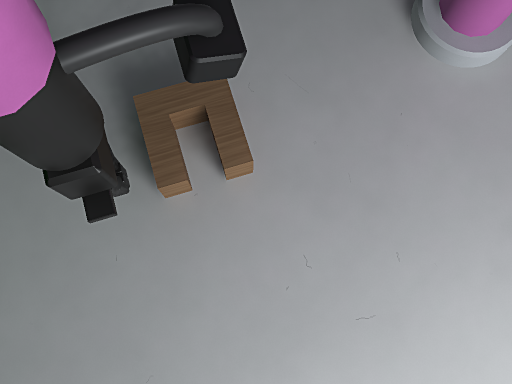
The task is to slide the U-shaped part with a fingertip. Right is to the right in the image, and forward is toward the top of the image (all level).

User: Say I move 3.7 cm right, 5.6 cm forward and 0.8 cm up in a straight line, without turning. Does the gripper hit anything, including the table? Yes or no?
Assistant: Yes
